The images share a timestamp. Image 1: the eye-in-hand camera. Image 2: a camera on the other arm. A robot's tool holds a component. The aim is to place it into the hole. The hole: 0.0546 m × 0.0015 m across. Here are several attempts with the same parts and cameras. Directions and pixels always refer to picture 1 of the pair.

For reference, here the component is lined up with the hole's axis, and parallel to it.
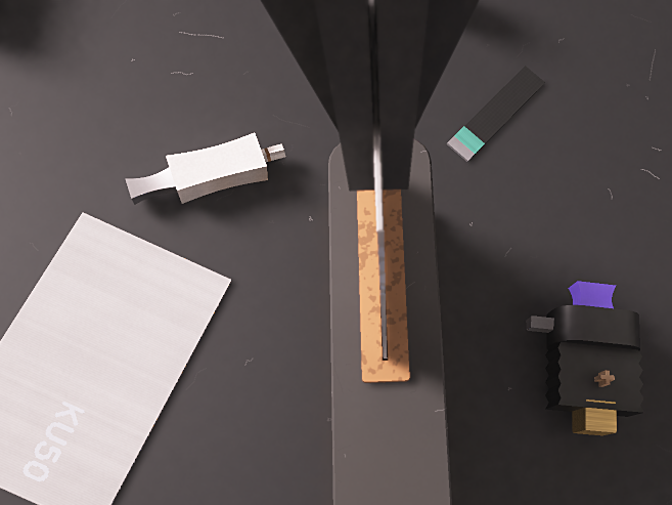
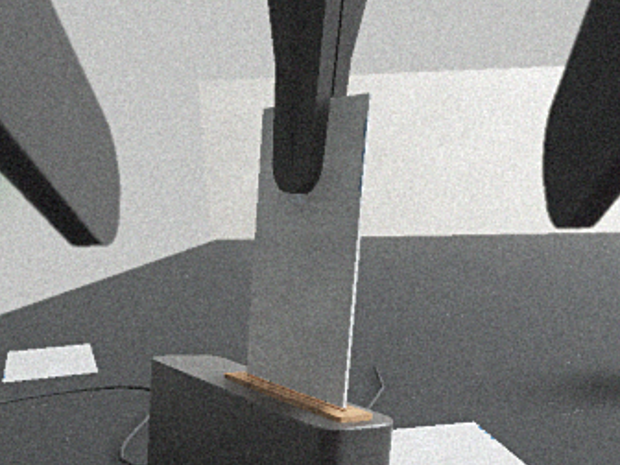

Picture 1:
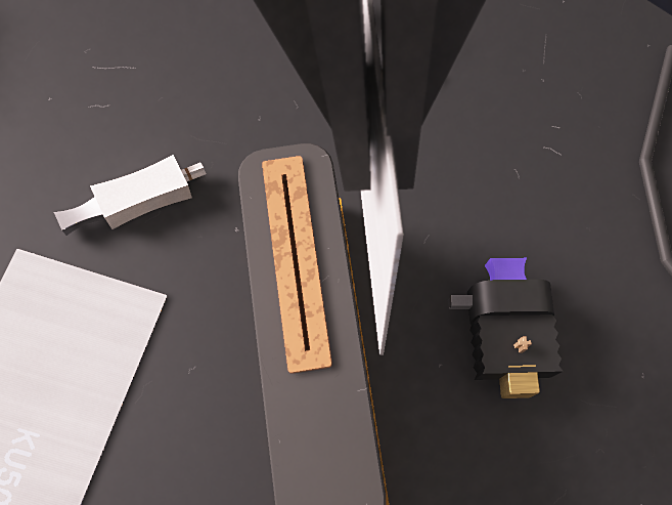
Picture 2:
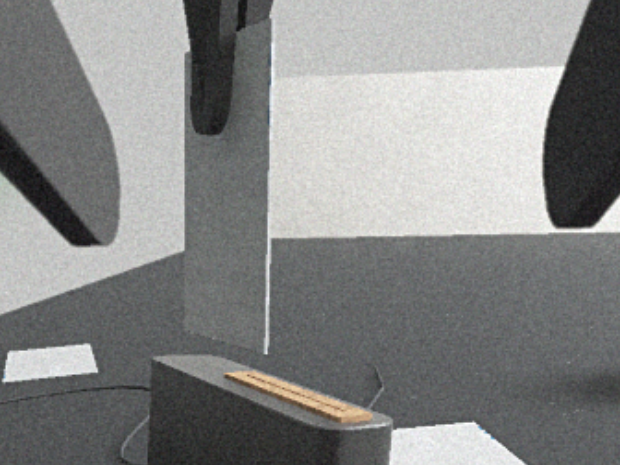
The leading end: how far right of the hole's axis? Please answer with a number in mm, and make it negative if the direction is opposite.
+20

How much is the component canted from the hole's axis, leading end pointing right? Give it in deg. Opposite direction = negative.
-2

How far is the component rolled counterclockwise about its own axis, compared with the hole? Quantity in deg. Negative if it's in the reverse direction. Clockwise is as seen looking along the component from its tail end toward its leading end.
-3

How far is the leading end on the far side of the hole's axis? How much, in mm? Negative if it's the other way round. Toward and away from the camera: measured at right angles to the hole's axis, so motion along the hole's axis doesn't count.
-10

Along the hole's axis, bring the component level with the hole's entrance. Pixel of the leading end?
[371, 273]

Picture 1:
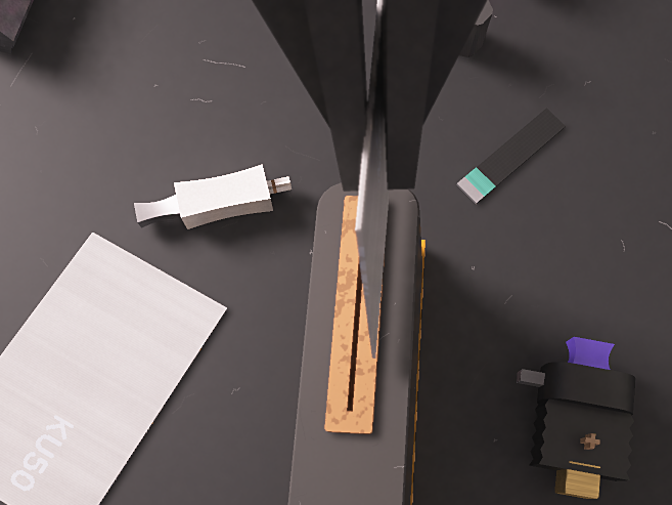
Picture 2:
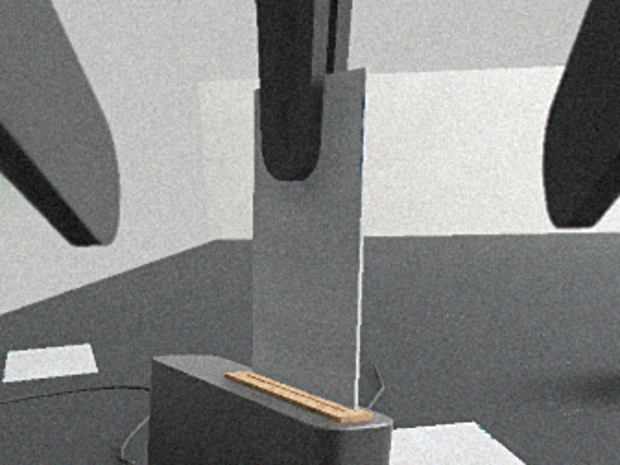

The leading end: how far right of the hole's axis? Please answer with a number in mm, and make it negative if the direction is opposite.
+10

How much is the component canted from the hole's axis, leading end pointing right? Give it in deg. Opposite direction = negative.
-3

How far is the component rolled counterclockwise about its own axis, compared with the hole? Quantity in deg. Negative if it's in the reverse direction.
-1

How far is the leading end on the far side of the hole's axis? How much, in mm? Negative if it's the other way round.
+10

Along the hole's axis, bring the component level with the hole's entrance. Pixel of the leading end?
[383, 263]

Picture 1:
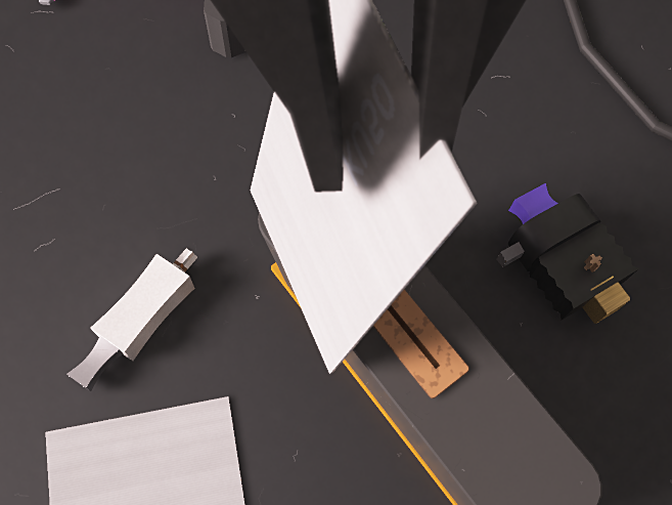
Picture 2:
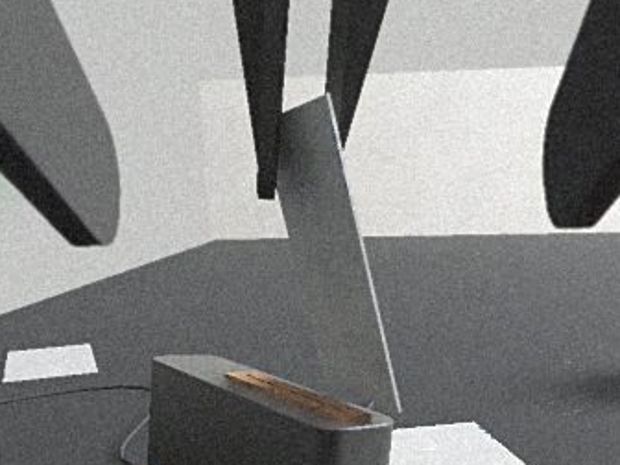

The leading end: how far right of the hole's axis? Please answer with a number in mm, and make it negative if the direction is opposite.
-20

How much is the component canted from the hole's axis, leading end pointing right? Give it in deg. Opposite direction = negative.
-19

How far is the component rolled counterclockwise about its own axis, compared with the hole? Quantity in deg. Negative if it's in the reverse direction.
-13

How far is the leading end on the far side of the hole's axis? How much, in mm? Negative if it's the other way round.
+7

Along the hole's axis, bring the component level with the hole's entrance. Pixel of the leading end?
[290, 280]

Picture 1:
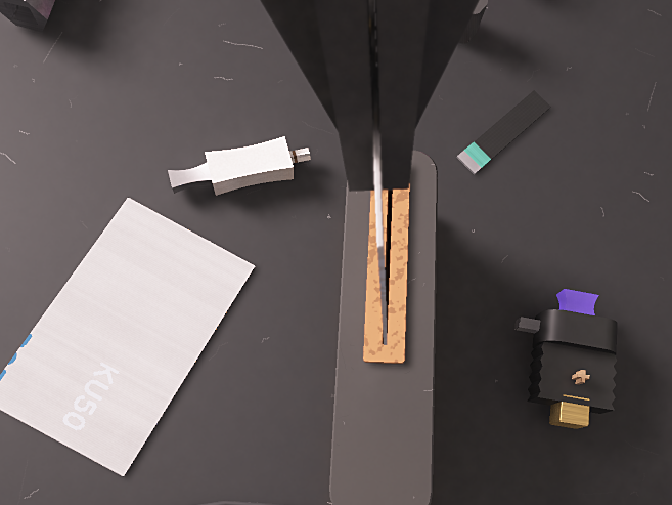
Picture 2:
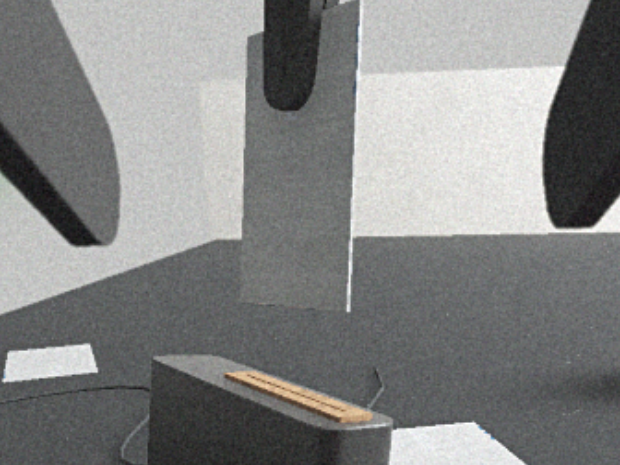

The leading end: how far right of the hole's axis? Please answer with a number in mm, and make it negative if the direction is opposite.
-2

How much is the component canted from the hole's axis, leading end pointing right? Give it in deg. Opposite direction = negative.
0

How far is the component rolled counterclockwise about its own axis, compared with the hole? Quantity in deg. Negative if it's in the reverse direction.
+4

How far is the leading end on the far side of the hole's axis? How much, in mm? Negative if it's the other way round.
-6

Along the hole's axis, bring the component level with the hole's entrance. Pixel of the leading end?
[382, 275]

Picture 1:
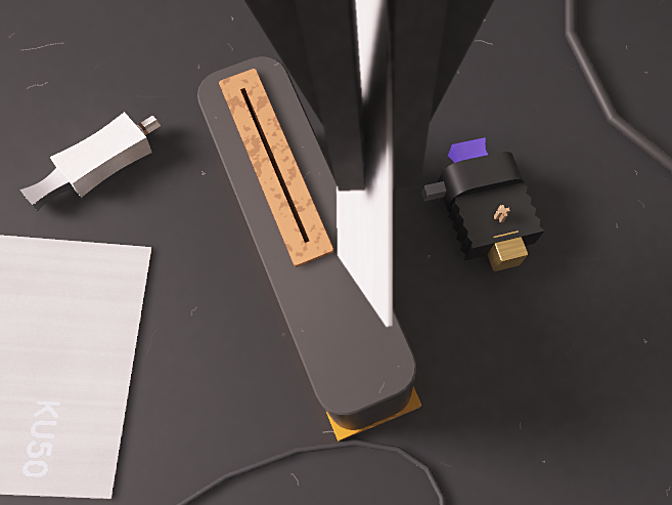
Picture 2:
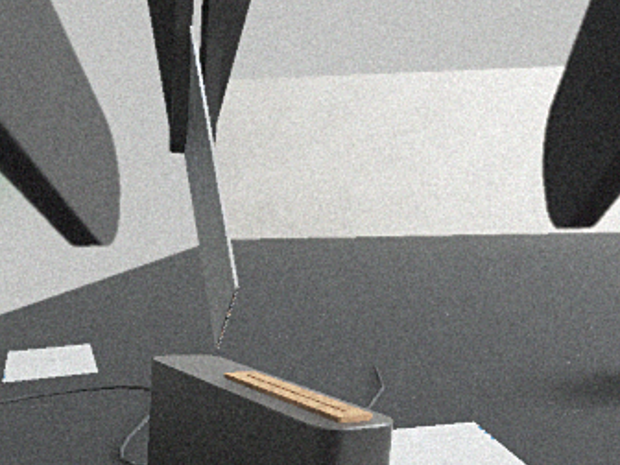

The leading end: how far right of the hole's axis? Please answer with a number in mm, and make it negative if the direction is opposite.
+18

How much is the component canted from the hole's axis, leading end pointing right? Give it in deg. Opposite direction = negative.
-2

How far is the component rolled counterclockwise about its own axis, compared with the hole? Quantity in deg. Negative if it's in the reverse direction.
-21

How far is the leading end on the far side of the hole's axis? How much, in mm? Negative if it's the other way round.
-13

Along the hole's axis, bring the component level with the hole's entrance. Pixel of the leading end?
[342, 186]
